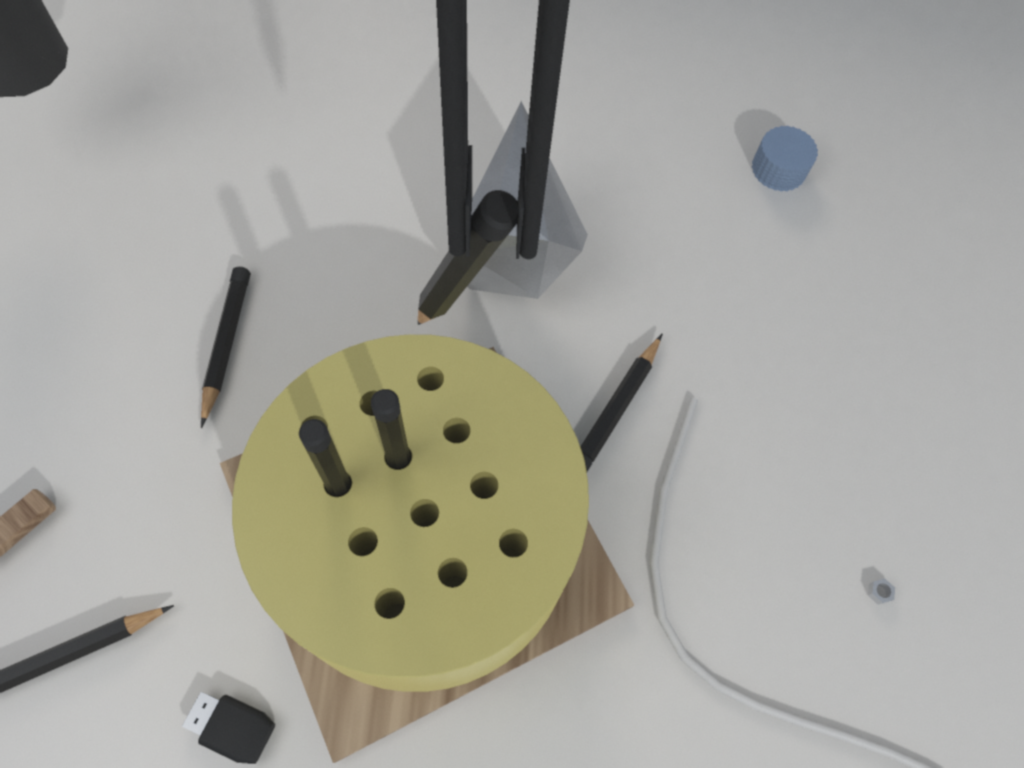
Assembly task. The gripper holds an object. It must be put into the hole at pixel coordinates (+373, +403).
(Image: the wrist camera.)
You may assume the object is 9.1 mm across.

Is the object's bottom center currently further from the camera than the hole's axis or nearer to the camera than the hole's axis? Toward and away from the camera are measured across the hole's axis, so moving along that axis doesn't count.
nearer

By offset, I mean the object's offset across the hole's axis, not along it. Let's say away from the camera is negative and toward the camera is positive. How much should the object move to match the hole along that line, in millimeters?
-10 mm

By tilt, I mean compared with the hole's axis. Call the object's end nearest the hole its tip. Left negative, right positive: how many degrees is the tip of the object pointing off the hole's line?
-13°

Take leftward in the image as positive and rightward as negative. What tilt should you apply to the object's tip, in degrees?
-13°

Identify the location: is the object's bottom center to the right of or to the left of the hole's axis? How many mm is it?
right, 21 mm

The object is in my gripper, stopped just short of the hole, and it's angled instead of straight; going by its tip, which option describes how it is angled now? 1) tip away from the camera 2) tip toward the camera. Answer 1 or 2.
1

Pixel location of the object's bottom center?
[418, 323]

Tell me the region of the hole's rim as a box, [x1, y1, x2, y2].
[359, 390, 387, 415]

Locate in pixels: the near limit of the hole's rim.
[375, 415]

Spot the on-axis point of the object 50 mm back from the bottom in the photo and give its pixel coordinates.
[459, 267]

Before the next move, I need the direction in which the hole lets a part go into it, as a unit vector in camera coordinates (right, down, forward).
[-0.04, 0.41, 0.91]

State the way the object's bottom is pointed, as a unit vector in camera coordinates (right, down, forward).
[-0.31, 0.22, 0.93]

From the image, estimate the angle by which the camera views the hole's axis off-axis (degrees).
24 degrees

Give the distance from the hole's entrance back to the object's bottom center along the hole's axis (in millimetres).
74 mm

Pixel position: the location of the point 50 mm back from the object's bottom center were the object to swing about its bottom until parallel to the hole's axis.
[407, 228]

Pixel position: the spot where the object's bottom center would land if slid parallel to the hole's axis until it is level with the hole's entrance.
[429, 415]
